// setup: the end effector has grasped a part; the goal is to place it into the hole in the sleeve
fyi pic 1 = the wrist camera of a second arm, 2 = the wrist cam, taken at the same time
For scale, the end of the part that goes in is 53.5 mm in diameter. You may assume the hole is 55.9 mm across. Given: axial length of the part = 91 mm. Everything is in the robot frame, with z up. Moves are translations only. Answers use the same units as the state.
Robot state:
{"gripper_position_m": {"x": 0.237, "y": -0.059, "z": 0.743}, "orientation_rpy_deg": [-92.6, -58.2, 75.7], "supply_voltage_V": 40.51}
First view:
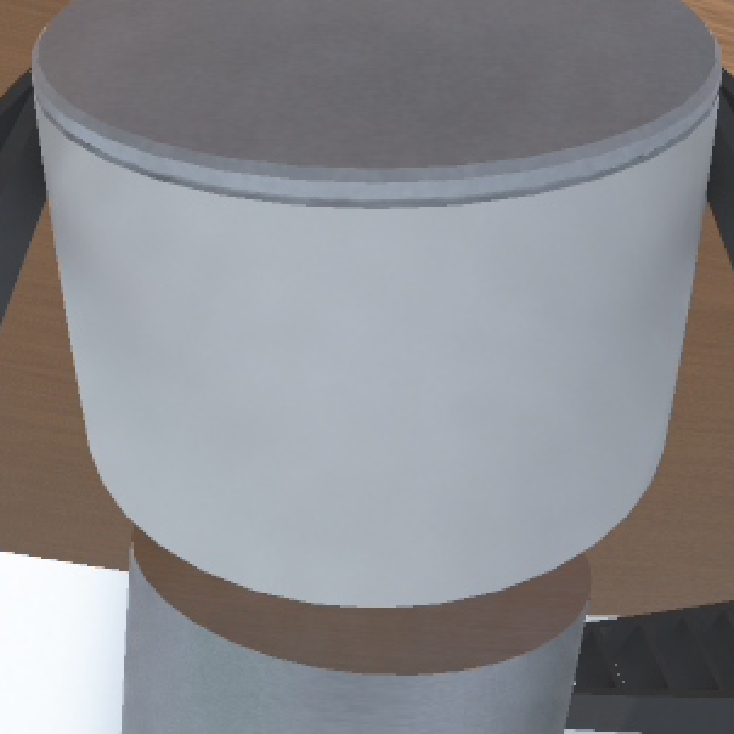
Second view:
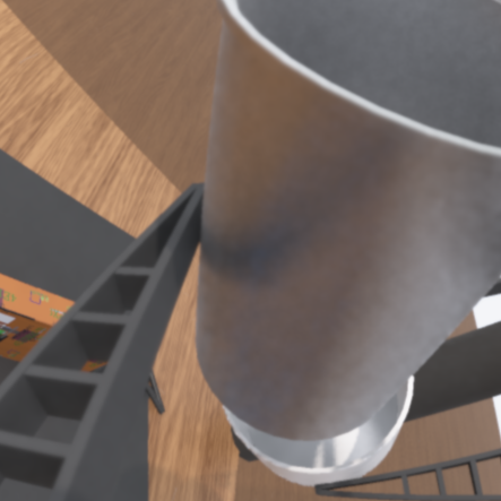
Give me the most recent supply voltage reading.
40.51 V

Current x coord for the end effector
0.237

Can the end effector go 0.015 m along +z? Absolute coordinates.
{"x": 0.237, "y": -0.059, "z": 0.758}
